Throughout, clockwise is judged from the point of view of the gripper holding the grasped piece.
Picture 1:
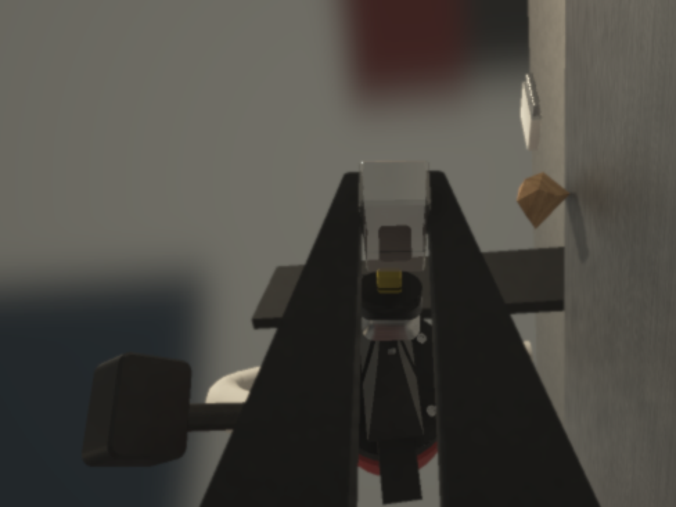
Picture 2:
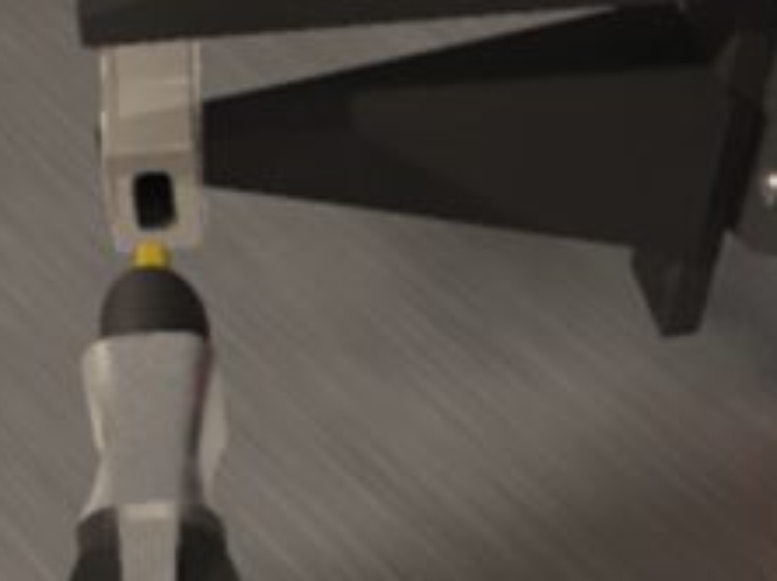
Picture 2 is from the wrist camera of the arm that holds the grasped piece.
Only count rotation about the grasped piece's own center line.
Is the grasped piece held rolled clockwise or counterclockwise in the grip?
counterclockwise
